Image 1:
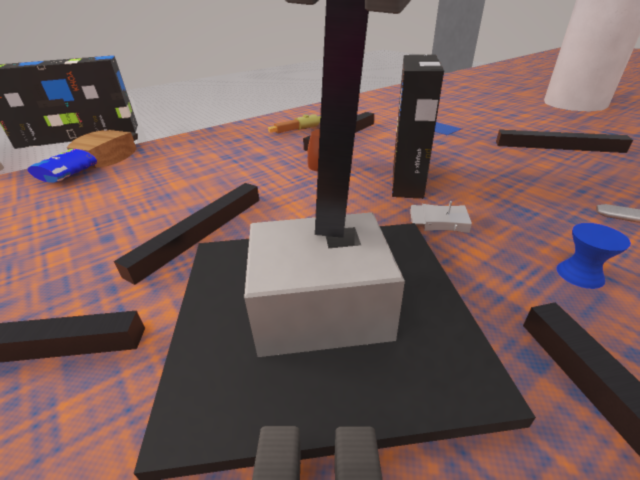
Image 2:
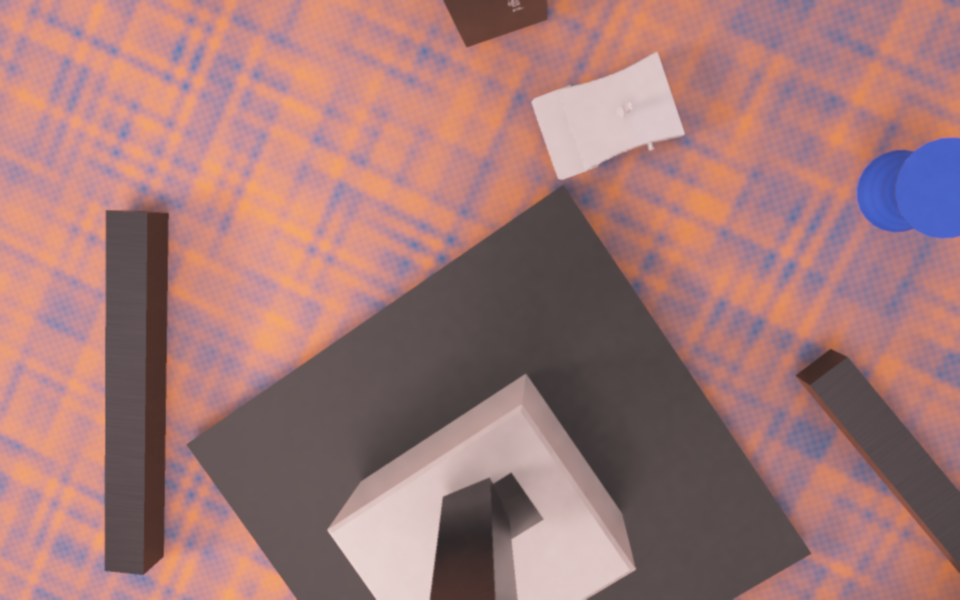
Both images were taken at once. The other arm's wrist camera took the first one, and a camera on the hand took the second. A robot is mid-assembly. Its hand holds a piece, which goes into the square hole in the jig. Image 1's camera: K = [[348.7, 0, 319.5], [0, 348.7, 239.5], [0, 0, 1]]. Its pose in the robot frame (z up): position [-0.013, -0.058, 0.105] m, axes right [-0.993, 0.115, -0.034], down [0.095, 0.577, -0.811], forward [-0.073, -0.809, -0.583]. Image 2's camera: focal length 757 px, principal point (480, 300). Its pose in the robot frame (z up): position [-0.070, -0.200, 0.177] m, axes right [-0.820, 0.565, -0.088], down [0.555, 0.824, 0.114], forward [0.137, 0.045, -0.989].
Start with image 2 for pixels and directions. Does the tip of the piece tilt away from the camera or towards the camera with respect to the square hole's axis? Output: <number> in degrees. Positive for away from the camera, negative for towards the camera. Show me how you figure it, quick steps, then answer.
If it were straight, the piece would be seen about 23° from end-on
It's seen about 22° from end-on
Its back end leans 23 - 22 = 1° towards the camera, so its tip points away from the camera
Answer: 1
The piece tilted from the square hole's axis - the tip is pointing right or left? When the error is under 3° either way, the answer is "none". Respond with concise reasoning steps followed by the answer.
Tip at (476, 509)
30 mm back along its center line: (475, 584)
If it were straight, that would be at (458, 585)
The difference has a component of 17.1 px right
At about 6.48 px/mm, that's 17.1 / 6.48 = 2.6 mm
Its back end leans asin(2.6 / 30) = 5° that way, so its tip points left
Answer: Left
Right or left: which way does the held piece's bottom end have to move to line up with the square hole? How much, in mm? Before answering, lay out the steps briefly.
Tip at (476, 509), square hole at (503, 510)
Gap along the axis ≈ 2.0 mm
Pushed straight in, it lands at (477, 505)
Its miss has a component of 27.0 px left
Scale that way ≈ 5.11 px/mm
Offset = 27.0 / 5.11 = 5.3 mm
Answer: Right, 5.3 mm
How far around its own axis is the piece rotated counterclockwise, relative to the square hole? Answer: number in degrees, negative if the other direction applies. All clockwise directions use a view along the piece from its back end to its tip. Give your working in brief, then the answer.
Across its tip, its midline runs from (452, 519) to (500, 500)
Matched to the square hole, that would run from (455, 523) to (497, 495)
So it's rolled about 12° clockwise
Answer: -12
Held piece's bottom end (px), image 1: (329, 227)
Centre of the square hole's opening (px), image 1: (342, 237)
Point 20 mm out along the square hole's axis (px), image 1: (342, 185)
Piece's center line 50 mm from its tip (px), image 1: (342, 76)
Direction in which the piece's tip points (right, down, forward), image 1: [-0.05, 0.79, 0.61]
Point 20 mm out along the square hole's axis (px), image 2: (497, 556)
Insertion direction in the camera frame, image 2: [0.09, -0.11, 0.99]
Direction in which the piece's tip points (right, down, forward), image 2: [0.00, -0.11, 0.99]
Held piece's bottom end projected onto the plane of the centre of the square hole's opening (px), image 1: (329, 232)
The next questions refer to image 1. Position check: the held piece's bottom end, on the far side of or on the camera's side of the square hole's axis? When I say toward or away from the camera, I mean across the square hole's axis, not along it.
Far side
